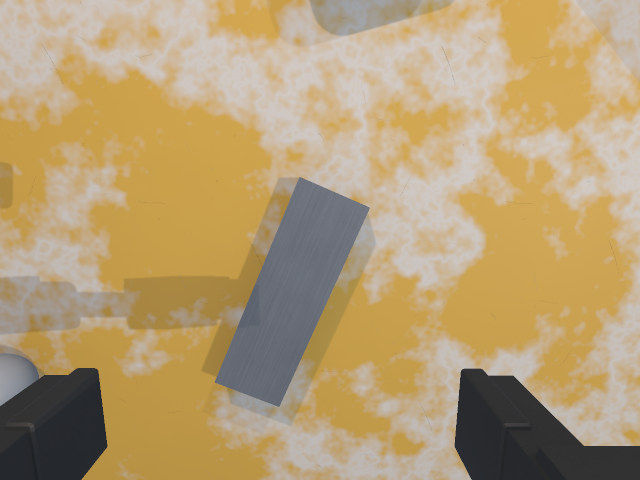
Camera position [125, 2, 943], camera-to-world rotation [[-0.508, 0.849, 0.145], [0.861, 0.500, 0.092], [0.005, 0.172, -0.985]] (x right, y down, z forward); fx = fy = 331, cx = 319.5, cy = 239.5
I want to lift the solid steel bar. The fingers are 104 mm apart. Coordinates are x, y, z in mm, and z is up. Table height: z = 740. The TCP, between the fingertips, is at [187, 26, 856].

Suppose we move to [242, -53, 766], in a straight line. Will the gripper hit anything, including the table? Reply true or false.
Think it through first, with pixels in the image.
Path of the gripper's tip: [281, 408] to [128, 313]
Height above the table: 116 mm to 26 mm
Nothing is in the way.
Answer: false

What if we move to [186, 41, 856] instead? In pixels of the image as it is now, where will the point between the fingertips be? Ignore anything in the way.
[327, 429]

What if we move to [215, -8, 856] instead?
[137, 429]
